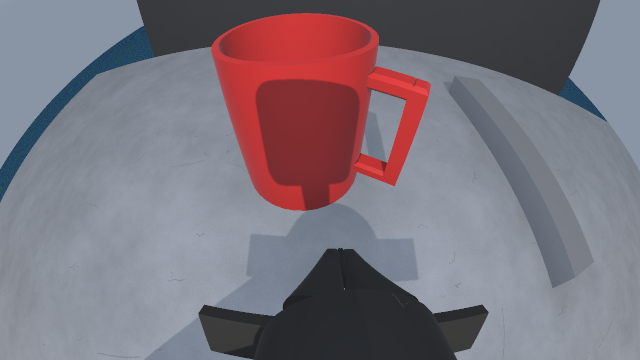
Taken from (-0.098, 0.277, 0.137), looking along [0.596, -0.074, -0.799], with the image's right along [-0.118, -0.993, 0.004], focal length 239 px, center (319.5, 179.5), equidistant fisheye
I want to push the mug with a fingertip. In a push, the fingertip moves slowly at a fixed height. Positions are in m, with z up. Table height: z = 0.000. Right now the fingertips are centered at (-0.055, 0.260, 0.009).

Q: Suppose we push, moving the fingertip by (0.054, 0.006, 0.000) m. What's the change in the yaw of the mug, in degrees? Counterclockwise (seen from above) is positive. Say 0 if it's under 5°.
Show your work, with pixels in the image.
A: The push goes from (340, 253) to (317, 177).
In the image, it goes mostly up.
The center of mass is at (308, 121). Projected to the push's height, it's at (309, 157).
The push's line passes through the center of mass.
Pushing up, through the center of mass, slides it with almost no turn.
Answer: 0
